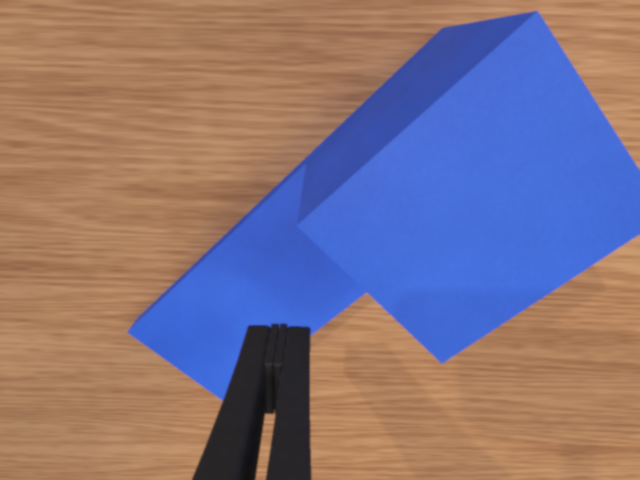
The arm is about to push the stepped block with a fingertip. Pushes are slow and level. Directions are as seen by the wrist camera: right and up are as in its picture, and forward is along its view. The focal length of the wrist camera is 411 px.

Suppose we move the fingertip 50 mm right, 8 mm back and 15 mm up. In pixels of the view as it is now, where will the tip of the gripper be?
(464, 297)

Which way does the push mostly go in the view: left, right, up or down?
right

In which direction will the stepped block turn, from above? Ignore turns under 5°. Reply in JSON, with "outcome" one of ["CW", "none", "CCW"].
{"outcome": "CCW"}

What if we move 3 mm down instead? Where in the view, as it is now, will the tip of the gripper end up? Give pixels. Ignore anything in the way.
(279, 356)

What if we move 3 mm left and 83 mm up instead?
(268, 57)

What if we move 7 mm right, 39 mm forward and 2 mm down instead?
(308, 326)
